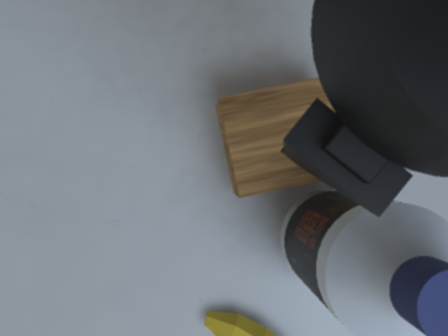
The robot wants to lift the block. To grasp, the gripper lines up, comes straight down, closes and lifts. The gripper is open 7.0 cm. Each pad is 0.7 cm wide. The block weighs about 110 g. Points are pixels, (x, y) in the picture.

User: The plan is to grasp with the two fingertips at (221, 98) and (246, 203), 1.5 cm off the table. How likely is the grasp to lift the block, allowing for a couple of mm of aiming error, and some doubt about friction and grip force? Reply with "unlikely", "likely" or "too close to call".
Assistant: likely
